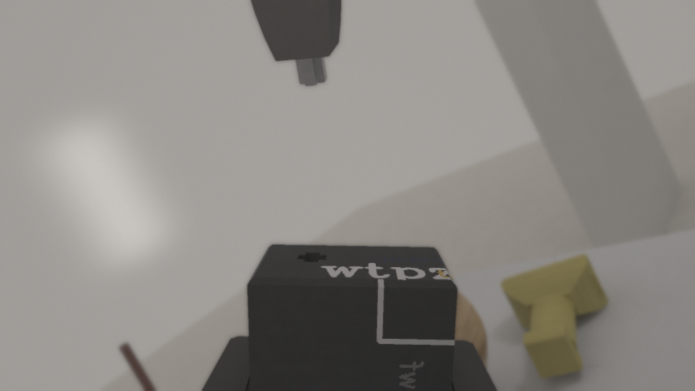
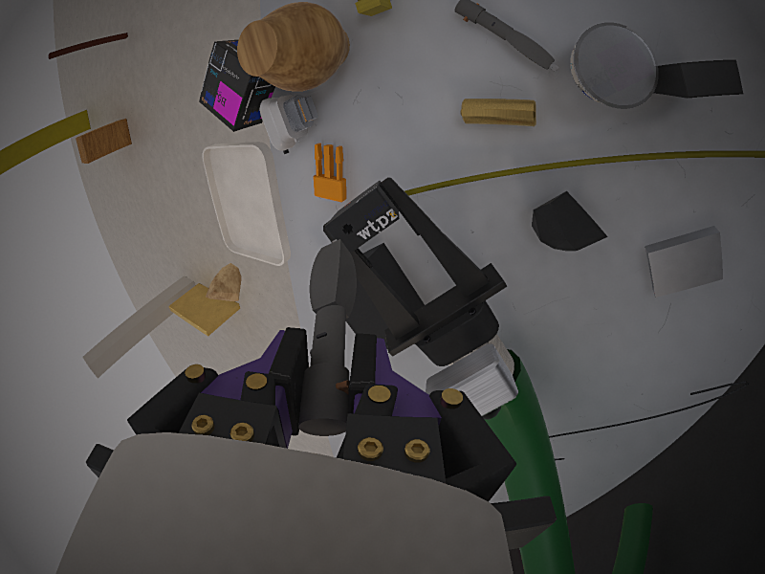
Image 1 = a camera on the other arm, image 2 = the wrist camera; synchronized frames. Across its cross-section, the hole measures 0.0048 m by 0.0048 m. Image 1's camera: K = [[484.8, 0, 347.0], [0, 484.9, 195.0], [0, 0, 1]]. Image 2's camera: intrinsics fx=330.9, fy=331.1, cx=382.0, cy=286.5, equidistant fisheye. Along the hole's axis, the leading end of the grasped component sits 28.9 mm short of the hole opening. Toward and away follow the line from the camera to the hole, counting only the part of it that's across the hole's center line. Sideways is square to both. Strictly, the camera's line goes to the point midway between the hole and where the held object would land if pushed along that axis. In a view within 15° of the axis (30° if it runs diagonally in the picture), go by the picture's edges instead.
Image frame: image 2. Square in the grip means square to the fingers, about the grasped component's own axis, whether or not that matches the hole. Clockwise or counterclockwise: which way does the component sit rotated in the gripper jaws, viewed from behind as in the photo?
Counterclockwise
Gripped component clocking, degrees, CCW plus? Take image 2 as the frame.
+31.0°
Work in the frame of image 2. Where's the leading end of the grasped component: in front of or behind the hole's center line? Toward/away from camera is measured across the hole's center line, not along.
In front
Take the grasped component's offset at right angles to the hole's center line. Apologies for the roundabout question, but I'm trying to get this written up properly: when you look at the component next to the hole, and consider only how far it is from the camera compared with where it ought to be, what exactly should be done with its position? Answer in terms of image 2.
Move it farther from the camera
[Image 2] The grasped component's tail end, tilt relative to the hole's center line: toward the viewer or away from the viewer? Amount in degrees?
Away, 15.1 degrees
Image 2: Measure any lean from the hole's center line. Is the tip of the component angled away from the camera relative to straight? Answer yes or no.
no
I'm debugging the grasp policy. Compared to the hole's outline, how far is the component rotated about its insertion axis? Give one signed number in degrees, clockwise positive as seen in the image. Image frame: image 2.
9.5°
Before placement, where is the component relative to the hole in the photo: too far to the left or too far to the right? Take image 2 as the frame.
It's too far to the left.
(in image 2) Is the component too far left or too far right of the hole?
left
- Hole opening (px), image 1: [312, 256]
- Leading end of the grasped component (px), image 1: [313, 82]
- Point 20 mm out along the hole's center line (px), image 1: [311, 138]
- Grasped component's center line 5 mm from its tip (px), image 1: [308, 50]
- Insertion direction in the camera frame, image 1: [-0.01, 0.98, 0.21]
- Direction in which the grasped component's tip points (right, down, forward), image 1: [0.13, 0.86, 0.50]
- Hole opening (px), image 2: [347, 229]
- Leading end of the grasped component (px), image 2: [337, 243]
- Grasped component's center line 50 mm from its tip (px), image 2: [328, 348]
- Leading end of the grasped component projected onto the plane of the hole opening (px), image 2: [346, 226]
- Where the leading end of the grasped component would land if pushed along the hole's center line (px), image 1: [313, 254]
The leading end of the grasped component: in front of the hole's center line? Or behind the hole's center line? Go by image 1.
Behind
